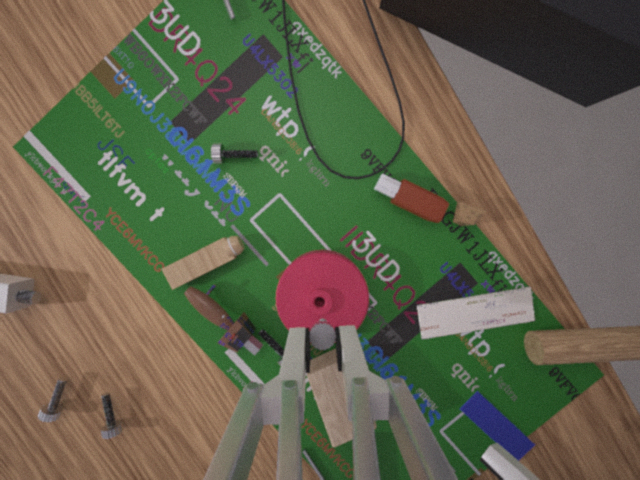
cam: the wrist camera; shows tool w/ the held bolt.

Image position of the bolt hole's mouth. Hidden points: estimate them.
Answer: (319, 302)
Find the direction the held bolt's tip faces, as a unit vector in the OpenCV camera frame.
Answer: [0.01, 0.02, 1.00]
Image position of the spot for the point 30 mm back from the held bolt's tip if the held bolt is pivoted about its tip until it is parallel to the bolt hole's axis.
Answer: (322, 341)
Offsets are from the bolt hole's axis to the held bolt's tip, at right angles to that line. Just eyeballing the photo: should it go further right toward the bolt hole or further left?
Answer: It should go further left.
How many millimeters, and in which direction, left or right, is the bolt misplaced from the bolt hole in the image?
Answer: 2 mm, right
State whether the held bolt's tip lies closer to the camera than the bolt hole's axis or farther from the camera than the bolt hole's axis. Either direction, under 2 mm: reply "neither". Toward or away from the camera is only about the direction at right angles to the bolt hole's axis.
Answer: farther
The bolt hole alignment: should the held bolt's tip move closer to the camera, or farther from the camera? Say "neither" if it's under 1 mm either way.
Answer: closer
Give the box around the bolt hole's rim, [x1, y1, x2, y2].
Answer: [314, 297, 325, 308]
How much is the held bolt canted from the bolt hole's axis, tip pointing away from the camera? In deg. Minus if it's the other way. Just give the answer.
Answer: 5
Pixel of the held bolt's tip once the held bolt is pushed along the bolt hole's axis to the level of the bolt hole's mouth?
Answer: (322, 313)
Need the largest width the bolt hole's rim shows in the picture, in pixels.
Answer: 11 px
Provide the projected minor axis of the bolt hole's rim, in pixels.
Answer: 11 px
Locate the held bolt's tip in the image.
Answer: (322, 323)
